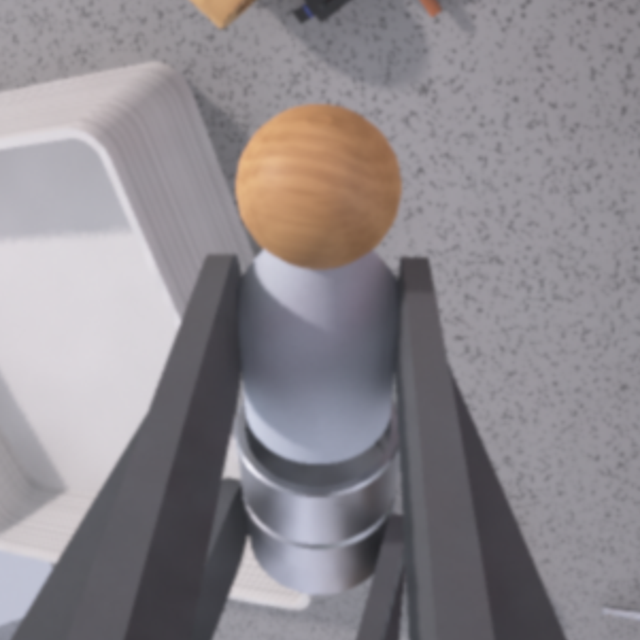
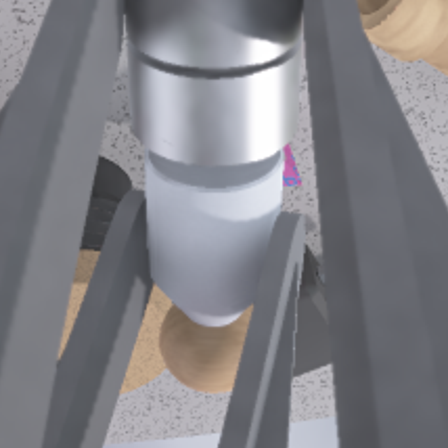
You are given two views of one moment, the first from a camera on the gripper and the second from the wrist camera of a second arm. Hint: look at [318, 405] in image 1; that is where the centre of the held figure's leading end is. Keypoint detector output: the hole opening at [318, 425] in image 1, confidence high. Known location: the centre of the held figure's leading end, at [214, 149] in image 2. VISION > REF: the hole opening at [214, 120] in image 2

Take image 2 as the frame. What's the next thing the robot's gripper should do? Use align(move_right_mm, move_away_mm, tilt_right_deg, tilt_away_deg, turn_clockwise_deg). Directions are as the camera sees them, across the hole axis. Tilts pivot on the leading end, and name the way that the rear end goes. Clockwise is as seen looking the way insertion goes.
align(0.2, 0.1, 1, 0, 0)
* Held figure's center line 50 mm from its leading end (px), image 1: [319, 135]
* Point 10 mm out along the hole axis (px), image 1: [317, 384]
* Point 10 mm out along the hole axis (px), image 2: [215, 173]
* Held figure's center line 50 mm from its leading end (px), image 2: [213, 368]
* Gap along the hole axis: 5.2 mm
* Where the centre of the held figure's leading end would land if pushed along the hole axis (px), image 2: [213, 121]
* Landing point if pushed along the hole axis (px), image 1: [318, 425]

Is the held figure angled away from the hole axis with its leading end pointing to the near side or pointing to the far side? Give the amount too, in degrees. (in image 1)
0 degrees
